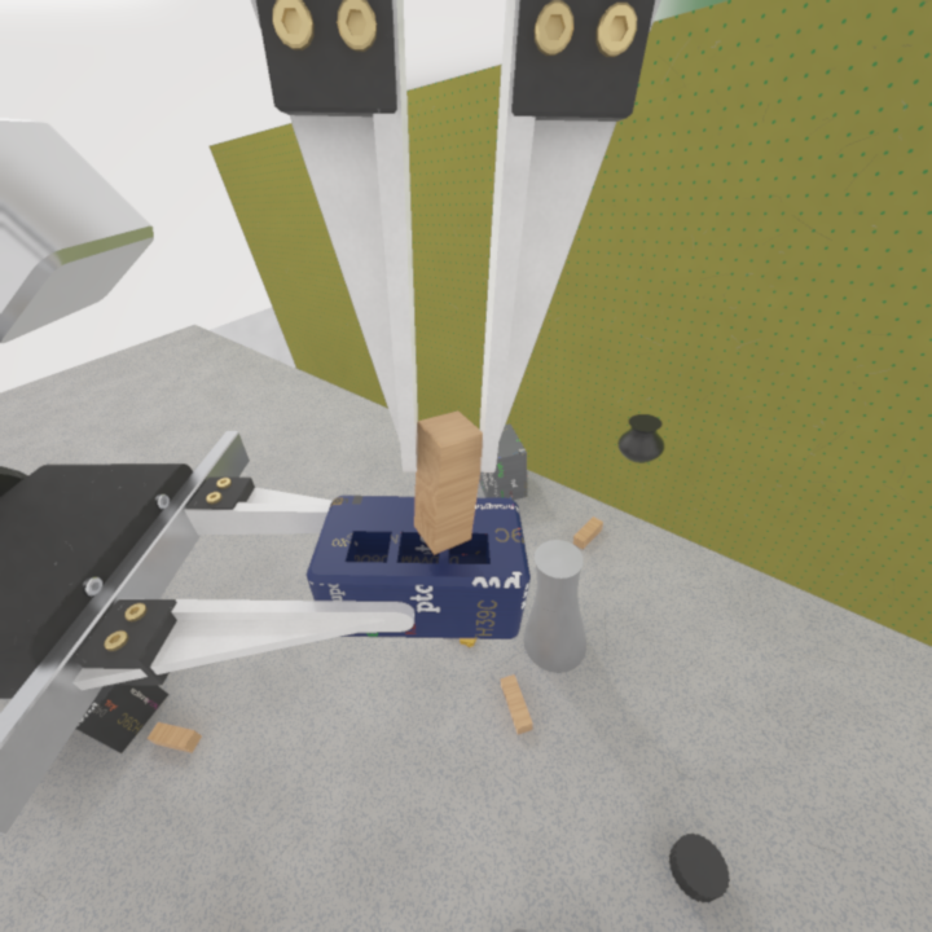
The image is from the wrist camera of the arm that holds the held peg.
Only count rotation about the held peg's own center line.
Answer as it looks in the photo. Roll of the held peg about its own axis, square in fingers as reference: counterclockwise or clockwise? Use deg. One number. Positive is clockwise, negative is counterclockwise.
-31
